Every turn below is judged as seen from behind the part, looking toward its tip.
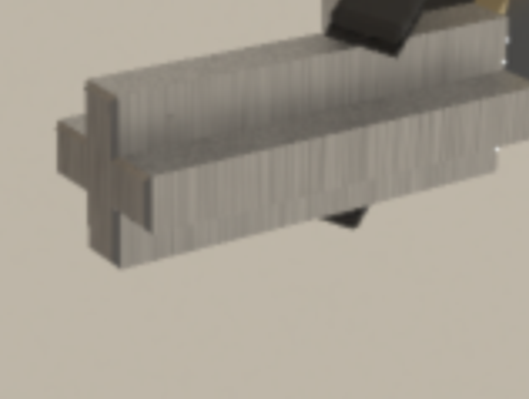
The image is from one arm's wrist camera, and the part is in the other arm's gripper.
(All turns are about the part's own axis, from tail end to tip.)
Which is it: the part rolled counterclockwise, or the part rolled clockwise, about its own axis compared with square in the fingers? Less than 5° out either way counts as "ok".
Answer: Clockwise

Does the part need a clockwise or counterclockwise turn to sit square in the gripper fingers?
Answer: Counterclockwise
